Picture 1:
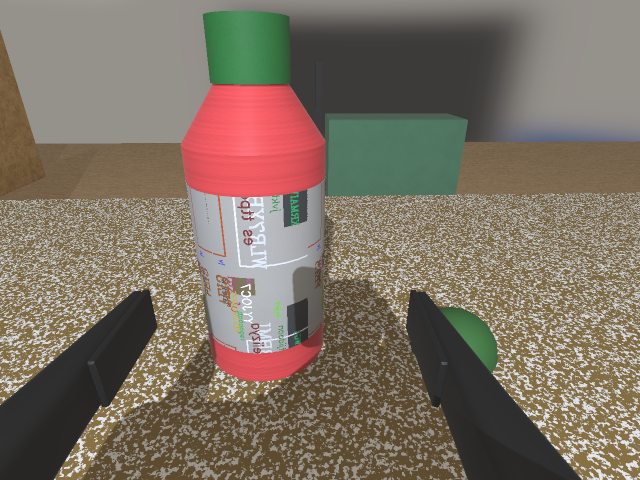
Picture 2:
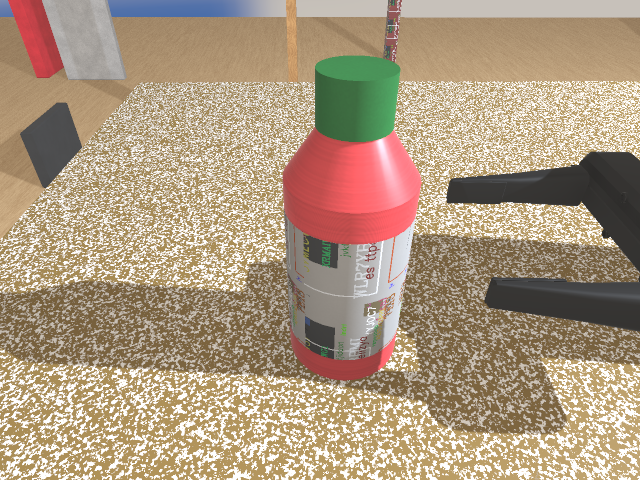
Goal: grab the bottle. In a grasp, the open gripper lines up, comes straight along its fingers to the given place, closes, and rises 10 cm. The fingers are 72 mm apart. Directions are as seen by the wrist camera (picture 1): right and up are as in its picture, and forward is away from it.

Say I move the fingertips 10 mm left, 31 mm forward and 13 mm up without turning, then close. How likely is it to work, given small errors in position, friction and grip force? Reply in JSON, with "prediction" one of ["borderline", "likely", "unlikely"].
{"prediction": "unlikely"}

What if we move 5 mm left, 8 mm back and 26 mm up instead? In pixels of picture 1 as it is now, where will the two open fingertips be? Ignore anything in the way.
(122, 215) and (397, 216)

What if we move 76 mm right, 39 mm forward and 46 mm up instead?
(393, 170) and (578, 171)

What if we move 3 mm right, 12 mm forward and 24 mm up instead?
(181, 226) and (408, 227)

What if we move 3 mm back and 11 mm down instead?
(149, 349) and (410, 349)

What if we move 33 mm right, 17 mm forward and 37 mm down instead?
(277, 411) and (495, 411)

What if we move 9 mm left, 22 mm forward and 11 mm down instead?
(155, 328) and (365, 329)
